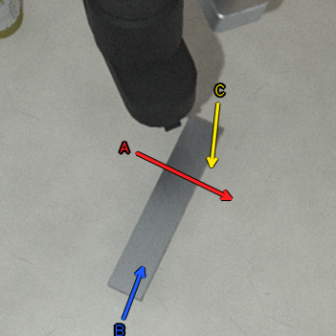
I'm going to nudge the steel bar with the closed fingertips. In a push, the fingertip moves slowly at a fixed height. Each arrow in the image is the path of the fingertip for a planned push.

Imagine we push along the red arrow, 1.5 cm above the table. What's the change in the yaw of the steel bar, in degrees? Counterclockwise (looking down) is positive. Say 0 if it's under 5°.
-43
